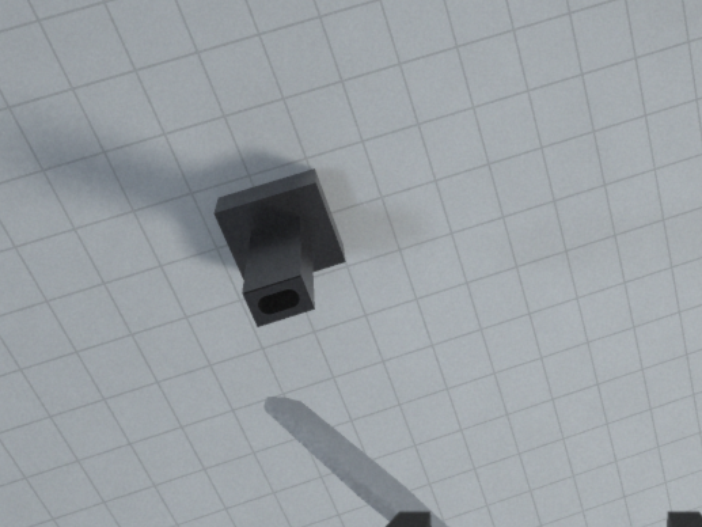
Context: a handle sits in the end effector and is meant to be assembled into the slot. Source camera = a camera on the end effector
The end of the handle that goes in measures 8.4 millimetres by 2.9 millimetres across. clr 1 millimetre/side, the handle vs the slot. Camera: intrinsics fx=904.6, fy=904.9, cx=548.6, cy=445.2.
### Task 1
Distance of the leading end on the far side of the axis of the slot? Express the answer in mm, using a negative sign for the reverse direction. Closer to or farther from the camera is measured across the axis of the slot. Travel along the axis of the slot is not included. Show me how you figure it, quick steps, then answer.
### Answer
Leading end at (277, 401), slot at (278, 301)
Gap along the axis ≈ 51.4 mm
Pushed straight in, it lands at (281, 311)
Its miss has a component of 9.1 px away from the camera
Scale that way ≈ 3.76 px/mm
Offset = 9.1 / 3.76 = 2.4 mm
Final answer: +2.4

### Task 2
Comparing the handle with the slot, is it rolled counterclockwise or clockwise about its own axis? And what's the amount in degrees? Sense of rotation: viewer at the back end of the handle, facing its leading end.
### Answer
Clockwise, 32°

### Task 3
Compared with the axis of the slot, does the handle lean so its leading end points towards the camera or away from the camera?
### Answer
Away

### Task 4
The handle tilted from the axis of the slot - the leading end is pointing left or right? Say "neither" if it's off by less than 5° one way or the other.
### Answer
Left

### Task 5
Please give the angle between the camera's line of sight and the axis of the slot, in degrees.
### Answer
20°

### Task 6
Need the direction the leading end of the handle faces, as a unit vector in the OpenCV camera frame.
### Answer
[-0.57, -0.33, 0.76]
